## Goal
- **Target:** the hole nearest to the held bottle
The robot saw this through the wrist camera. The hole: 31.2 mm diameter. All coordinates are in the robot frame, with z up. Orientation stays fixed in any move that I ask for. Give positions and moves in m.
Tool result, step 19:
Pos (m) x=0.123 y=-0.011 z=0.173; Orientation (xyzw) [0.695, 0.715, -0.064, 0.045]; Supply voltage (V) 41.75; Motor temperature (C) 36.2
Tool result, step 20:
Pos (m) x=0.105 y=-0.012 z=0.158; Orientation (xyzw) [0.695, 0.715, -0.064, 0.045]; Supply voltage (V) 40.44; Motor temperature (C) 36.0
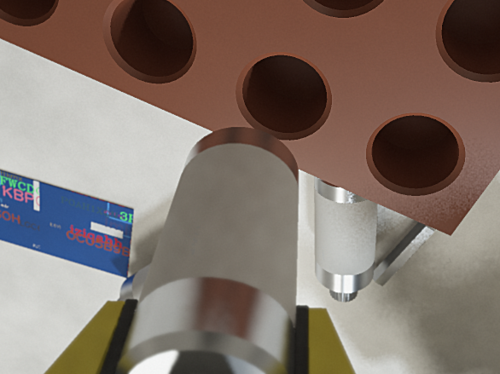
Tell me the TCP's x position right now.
0.105 m
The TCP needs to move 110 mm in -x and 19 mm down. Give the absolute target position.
x=-0.005 y=-0.012 z=0.139
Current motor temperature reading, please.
36.0 C
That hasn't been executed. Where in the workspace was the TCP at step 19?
x=0.123 y=-0.011 z=0.173
